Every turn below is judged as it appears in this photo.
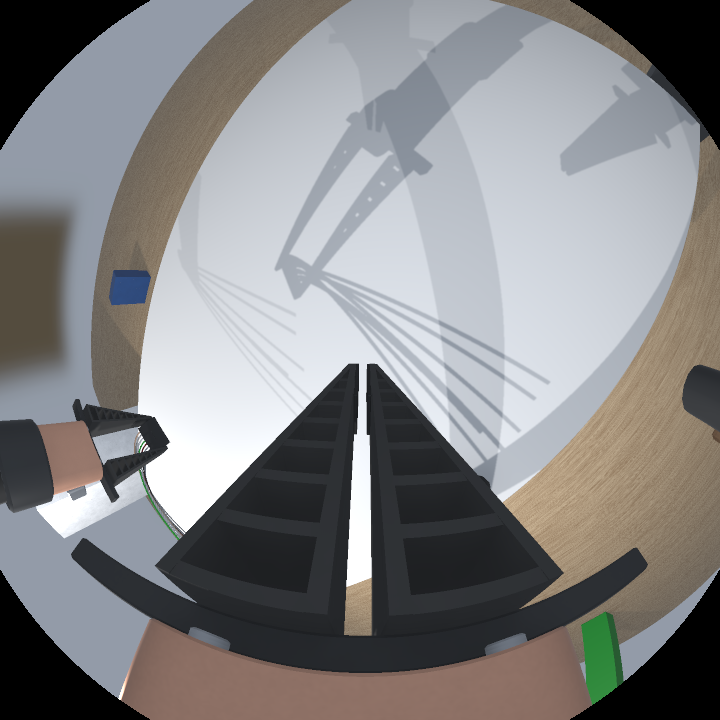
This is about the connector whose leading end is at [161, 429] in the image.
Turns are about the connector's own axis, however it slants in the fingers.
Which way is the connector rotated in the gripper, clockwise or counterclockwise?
Counterclockwise

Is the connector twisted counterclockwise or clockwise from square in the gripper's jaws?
Counterclockwise
